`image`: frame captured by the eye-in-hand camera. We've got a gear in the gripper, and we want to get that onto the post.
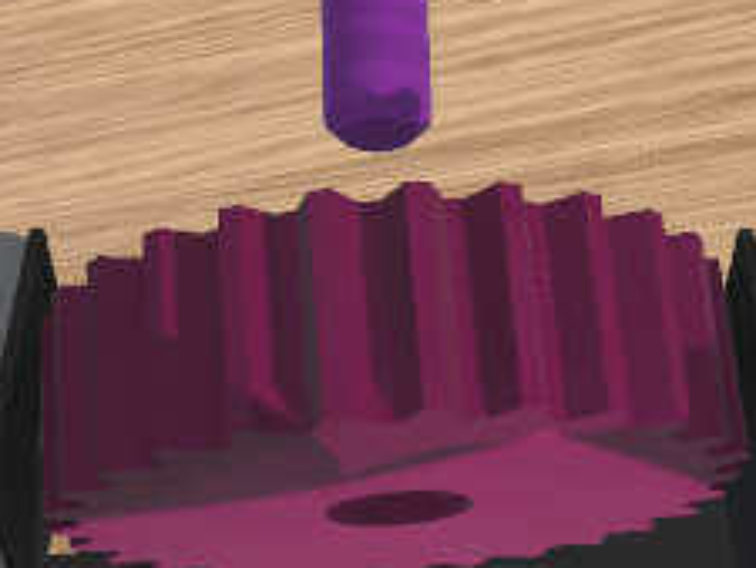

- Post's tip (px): [378, 135]
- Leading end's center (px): [383, 324]
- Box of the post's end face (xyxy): [339, 117, 416, 152]
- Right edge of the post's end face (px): [417, 134]
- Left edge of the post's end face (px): [339, 136]
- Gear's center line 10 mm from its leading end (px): [393, 451]
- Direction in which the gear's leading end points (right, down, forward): [-0.08, -0.95, 0.29]
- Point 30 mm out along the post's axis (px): [388, 488]
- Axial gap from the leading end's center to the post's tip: 18.5 mm
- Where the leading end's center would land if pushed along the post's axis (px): [377, 105]
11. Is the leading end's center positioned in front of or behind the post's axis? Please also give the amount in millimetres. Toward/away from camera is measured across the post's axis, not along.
5.3 mm in front
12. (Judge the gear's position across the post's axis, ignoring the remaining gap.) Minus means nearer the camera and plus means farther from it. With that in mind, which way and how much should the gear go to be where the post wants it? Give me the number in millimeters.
+5.3 mm
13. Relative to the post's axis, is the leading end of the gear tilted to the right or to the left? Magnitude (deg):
2.9 deg left
